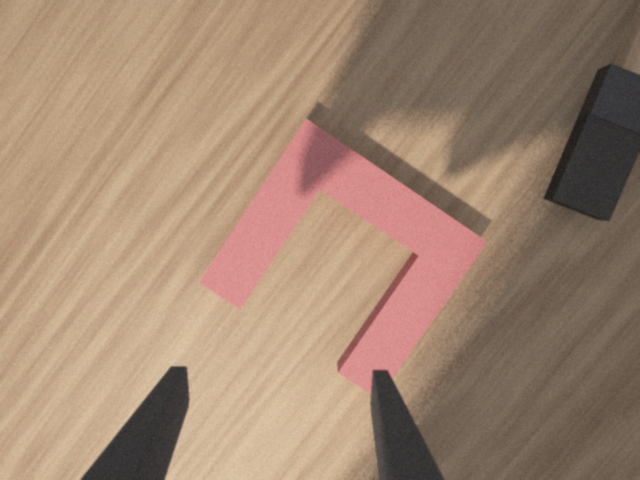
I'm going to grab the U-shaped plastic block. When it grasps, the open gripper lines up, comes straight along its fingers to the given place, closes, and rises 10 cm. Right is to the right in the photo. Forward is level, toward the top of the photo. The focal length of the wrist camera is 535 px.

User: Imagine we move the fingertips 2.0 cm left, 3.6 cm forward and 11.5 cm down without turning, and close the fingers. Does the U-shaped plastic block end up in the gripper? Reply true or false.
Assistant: true

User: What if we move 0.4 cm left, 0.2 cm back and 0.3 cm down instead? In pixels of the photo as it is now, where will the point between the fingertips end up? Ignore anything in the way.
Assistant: (266, 388)
